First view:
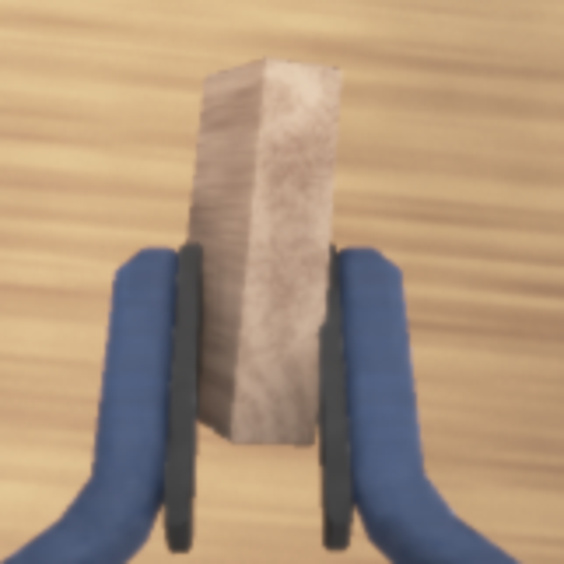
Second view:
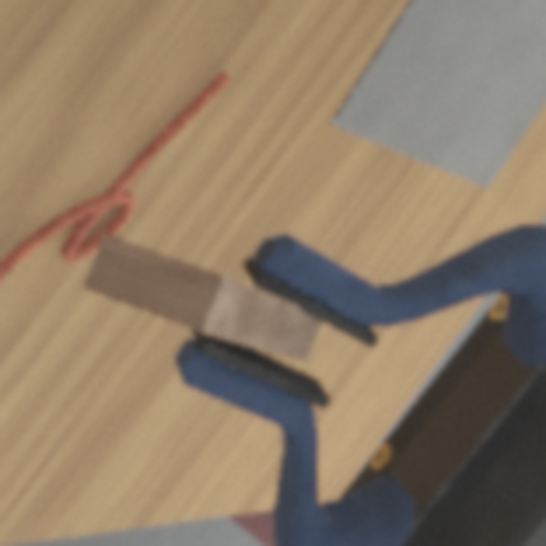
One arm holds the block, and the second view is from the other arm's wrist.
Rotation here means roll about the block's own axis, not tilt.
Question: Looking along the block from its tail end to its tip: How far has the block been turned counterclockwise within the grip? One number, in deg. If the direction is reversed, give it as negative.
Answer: -21
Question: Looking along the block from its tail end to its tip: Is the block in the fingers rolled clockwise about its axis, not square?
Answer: Yes
